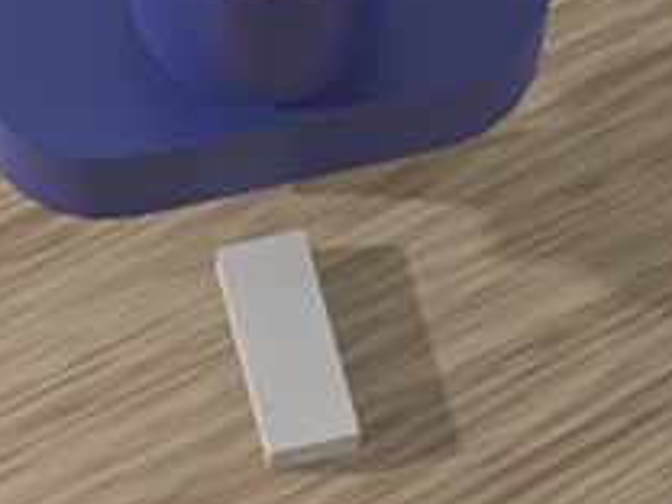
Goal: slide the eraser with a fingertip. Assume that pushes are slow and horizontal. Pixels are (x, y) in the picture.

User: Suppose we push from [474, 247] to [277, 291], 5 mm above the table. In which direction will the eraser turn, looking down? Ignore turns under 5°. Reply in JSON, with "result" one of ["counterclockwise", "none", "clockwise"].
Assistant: {"result": "counterclockwise"}

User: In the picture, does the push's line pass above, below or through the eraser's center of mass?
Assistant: Above it
